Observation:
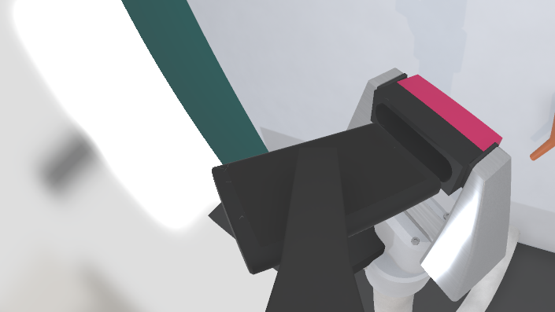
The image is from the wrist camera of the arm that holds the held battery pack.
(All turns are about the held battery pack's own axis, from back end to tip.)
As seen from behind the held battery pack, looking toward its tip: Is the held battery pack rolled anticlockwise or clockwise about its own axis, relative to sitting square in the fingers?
anticlockwise
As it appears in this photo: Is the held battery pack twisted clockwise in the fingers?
no
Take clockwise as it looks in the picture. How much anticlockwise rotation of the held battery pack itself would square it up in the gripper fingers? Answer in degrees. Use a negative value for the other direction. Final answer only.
-5
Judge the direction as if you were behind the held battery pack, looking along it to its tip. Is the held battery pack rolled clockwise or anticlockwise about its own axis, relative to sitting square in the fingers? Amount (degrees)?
5° anticlockwise
